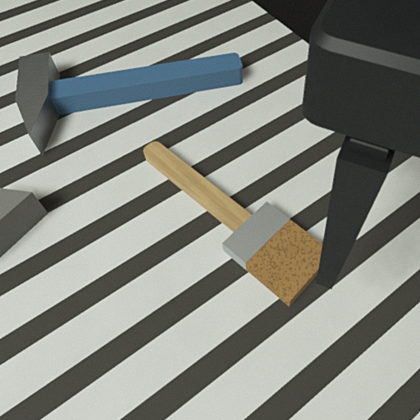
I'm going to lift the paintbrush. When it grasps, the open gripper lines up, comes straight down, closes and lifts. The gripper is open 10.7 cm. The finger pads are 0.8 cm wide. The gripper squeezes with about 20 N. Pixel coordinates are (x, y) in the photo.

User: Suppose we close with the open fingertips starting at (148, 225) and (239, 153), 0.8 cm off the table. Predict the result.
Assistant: It's held firmly, and lifts cleanly.
